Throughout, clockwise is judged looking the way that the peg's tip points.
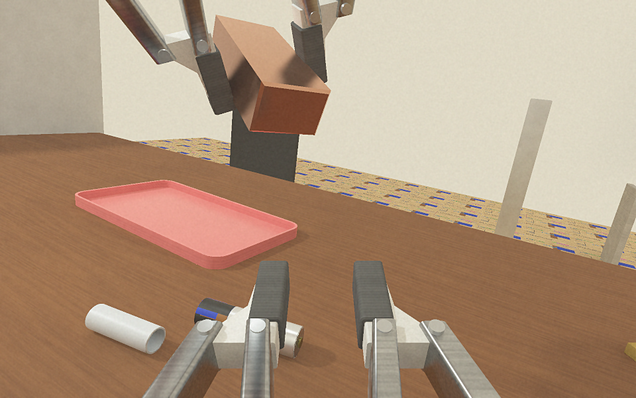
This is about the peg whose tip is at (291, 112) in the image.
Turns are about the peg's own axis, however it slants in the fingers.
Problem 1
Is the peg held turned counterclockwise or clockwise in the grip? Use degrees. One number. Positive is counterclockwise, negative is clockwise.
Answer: 25

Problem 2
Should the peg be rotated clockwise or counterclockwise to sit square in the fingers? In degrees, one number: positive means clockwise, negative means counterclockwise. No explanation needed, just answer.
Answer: 25
